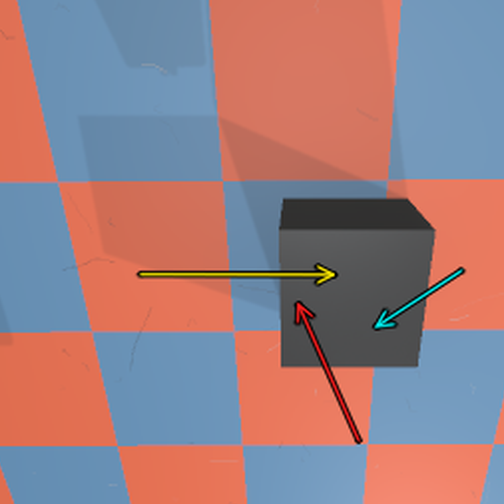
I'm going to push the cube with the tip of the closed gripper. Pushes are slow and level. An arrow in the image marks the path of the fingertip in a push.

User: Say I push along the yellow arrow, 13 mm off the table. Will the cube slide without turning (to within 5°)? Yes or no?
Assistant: Yes
